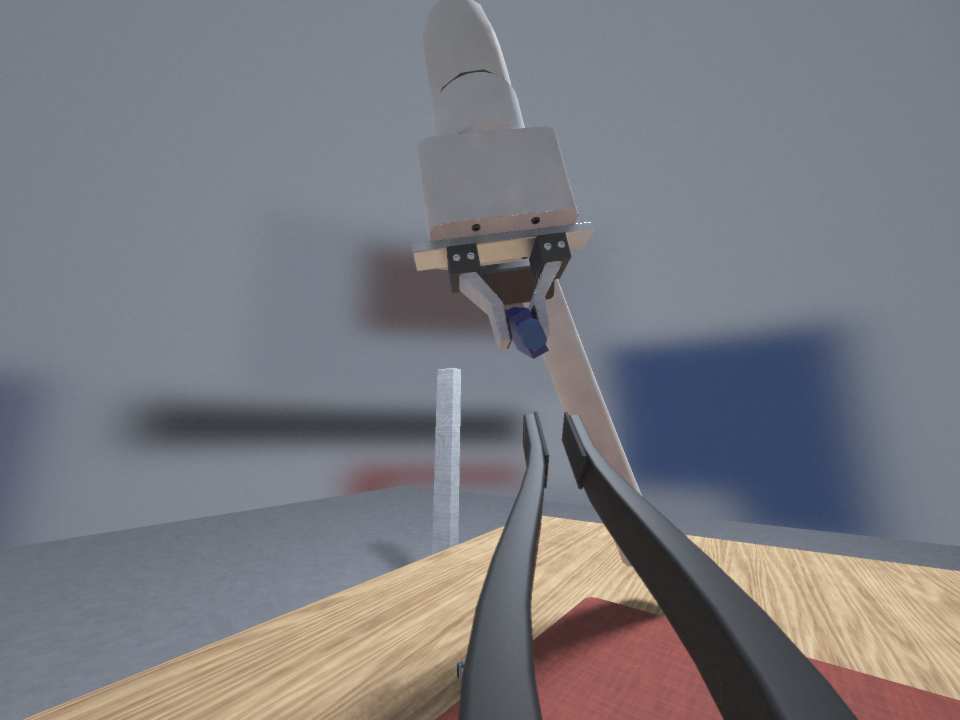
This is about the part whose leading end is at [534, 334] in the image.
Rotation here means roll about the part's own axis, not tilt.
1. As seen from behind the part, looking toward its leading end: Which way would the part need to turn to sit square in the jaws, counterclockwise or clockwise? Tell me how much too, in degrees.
counterclockwise, 20°
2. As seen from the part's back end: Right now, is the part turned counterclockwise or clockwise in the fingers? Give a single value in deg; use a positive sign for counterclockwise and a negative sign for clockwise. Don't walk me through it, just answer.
-20
